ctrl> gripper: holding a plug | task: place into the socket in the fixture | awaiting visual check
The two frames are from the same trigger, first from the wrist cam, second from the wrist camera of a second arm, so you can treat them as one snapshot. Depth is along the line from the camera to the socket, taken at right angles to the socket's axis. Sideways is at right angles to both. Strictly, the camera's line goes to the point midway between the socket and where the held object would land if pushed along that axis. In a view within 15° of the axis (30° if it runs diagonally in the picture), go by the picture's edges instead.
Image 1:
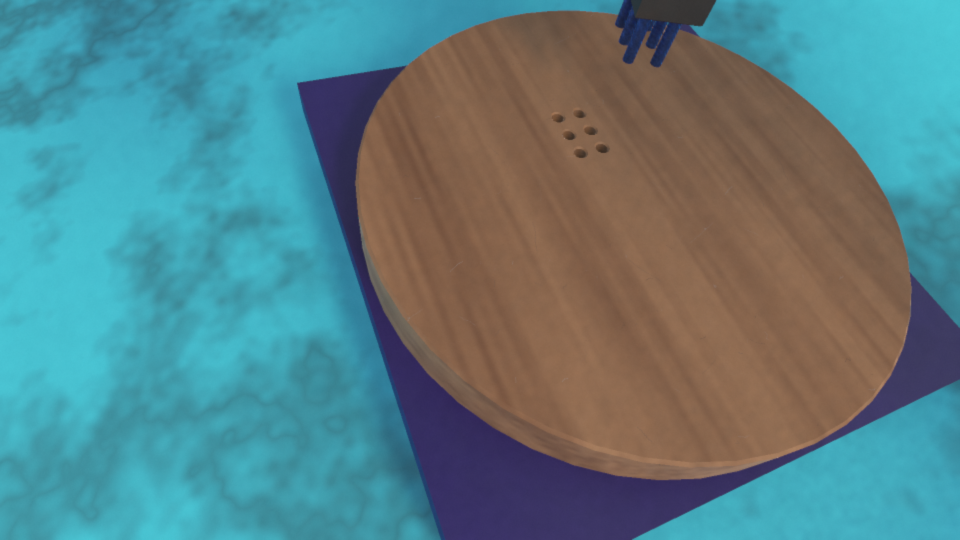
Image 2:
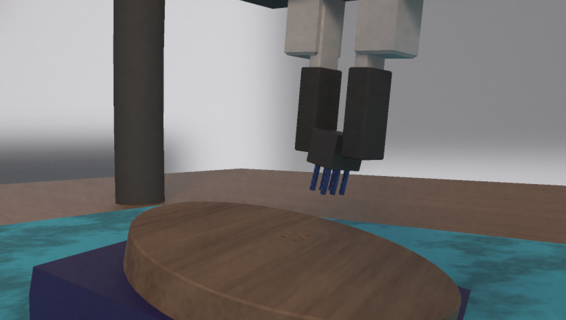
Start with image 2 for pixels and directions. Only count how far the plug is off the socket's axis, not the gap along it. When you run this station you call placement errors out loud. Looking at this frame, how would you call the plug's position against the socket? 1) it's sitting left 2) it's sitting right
2
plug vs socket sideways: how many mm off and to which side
7.4 mm, right
